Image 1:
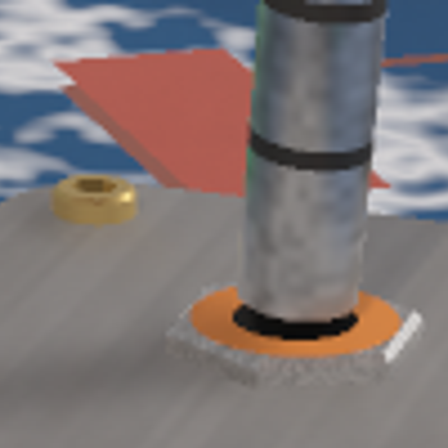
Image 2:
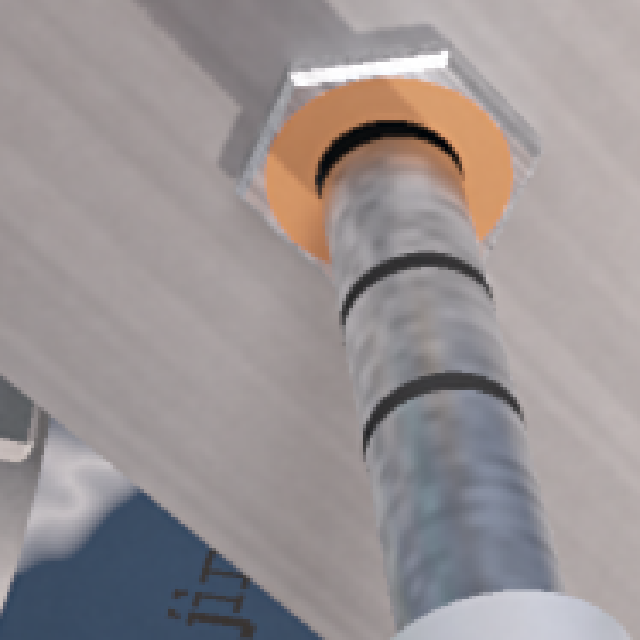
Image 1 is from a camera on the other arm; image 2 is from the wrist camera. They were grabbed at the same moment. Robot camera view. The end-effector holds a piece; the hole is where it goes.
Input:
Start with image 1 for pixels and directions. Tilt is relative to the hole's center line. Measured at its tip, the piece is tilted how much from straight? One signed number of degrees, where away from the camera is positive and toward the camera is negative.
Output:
+4°
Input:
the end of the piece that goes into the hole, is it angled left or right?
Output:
left
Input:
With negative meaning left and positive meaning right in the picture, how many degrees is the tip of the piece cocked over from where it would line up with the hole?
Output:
-4°
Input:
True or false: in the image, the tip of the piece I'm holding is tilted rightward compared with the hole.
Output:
False
